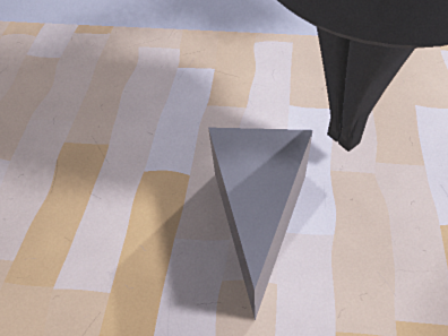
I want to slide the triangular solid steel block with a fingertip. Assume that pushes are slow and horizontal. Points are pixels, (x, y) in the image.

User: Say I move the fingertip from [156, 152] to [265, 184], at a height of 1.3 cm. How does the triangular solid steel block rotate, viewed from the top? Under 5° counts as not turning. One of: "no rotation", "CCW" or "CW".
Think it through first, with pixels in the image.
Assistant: In the image, it goes mostly right.
The center of mass is at [258, 197]. Projected to the push's height, it's at [258, 202].
The push's line passes above the center of mass.
Pushing right, above the center of mass, turns it clockwise.
Answer: CW
